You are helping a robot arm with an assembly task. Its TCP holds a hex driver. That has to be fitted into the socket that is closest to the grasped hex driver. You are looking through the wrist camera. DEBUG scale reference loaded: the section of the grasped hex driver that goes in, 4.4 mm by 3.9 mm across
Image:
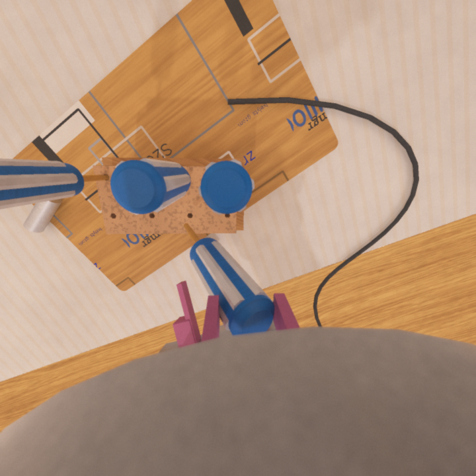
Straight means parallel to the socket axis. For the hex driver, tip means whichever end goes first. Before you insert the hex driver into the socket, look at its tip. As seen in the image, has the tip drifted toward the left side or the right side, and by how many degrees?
The left side, 23.8 degrees
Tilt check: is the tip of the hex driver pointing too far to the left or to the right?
left
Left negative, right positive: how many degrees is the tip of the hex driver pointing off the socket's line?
-23.8°
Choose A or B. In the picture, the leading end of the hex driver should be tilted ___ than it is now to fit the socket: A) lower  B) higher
A
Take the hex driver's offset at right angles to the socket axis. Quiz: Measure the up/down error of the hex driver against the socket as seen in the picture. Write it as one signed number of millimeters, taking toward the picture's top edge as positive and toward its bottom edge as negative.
-3.6 mm
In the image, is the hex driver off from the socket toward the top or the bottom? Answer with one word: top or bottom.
bottom
